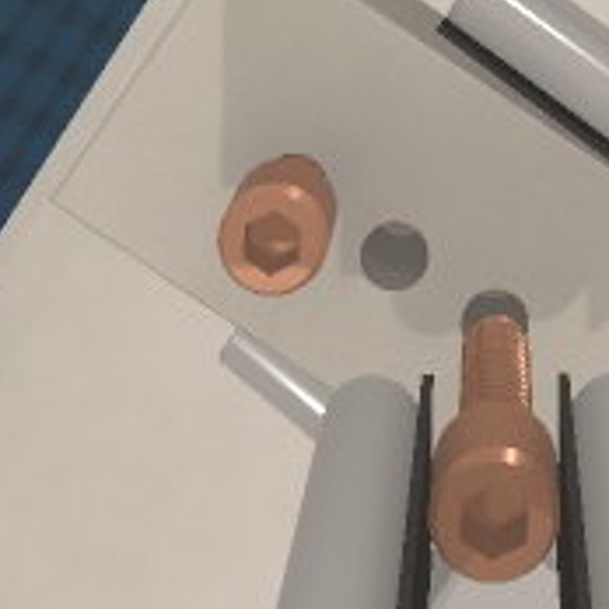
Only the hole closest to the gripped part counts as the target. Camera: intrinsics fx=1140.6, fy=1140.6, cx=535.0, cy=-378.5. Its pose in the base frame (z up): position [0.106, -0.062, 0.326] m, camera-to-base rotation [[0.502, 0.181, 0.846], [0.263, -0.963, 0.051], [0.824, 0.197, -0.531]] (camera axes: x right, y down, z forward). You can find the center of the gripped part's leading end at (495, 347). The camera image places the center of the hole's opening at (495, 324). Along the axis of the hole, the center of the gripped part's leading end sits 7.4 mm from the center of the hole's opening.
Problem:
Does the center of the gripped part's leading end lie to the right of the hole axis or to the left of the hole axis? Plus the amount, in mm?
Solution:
right, 0.1 mm
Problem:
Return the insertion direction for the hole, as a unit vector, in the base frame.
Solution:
[0.83, 0.00, -0.55]
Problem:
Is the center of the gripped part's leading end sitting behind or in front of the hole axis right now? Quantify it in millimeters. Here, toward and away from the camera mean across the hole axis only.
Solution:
in front, 1.4 mm
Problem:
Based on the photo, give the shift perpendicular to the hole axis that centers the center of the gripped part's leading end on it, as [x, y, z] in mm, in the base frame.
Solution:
[0.2, -1.4, 0.2]
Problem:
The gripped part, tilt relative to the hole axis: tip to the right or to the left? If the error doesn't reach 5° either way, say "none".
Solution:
none
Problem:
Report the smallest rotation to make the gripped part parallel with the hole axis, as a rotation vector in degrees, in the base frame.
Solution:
[0, 0, 0]
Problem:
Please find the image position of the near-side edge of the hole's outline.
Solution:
(495, 289)
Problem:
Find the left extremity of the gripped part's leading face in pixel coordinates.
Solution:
(462, 348)
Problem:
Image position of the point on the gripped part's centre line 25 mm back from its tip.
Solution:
(494, 504)
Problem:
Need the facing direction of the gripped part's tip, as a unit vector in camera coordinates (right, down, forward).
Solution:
[-0.03, 0.04, 1.00]
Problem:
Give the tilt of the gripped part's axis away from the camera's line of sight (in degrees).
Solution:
30°
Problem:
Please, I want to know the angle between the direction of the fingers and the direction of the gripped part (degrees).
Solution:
0°
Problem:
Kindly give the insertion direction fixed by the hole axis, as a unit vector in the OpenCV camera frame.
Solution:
[-0.03, 0.04, 1.00]
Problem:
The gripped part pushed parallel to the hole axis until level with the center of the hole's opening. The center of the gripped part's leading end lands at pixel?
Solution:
(495, 312)
